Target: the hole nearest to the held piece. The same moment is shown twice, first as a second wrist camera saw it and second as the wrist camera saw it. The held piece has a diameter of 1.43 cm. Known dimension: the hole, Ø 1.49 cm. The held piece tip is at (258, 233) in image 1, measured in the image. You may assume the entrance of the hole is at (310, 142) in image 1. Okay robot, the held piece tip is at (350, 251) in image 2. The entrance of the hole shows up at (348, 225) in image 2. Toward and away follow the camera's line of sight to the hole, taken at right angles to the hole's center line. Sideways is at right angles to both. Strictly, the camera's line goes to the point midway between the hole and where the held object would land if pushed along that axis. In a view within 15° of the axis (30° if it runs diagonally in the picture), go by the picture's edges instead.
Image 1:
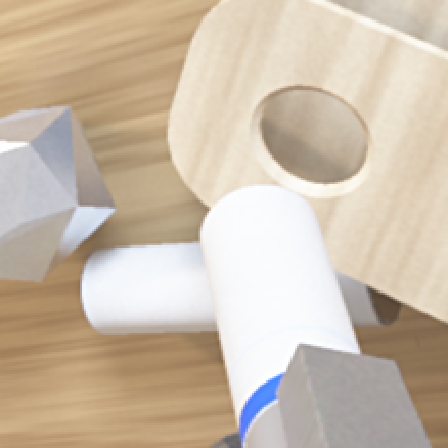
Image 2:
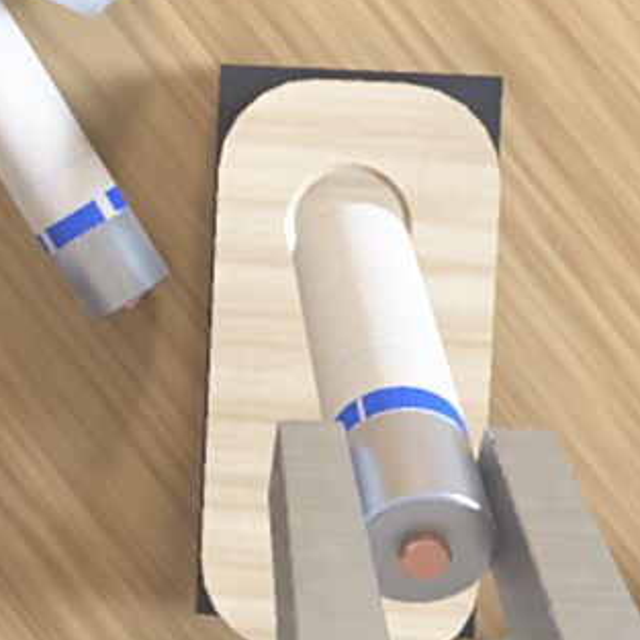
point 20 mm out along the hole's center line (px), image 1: (257, 222)
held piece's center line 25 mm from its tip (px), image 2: (382, 382)
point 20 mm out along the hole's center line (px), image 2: (351, 242)
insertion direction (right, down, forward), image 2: [0.14, -0.03, 0.99]
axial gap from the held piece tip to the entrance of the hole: 21.8 mm
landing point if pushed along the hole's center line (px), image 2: (347, 231)
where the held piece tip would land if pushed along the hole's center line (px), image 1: (316, 145)
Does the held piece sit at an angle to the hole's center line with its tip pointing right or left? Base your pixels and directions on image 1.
left
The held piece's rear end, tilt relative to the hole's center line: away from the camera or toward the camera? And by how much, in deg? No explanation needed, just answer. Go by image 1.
14° toward
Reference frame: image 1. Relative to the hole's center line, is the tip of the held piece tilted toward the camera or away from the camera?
away
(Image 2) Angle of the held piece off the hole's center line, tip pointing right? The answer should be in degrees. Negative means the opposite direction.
-7
